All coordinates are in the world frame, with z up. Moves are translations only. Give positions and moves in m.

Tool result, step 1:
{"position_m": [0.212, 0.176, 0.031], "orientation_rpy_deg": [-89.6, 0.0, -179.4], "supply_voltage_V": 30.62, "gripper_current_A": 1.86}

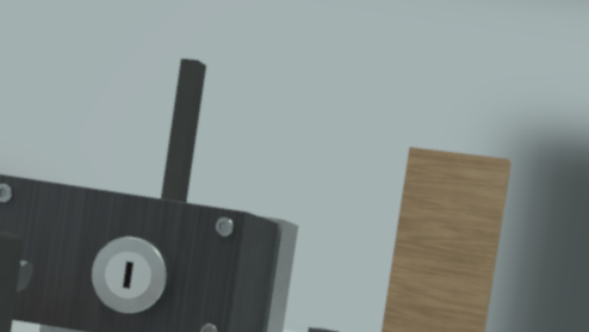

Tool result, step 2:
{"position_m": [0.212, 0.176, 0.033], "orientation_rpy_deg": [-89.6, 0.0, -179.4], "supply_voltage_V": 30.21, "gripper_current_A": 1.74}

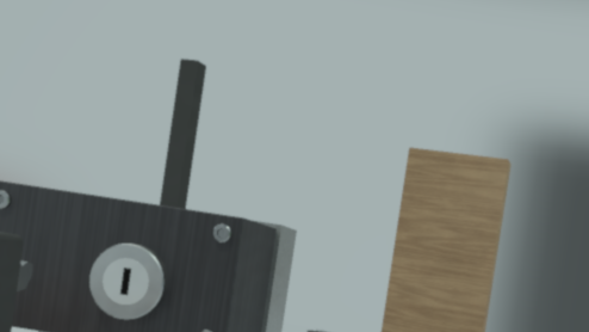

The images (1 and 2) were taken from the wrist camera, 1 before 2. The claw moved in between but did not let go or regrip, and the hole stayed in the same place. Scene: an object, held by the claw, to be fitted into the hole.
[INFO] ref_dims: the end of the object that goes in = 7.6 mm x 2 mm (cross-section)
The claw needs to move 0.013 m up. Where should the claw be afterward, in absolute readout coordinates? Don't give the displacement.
[0.212, 0.176, 0.046]
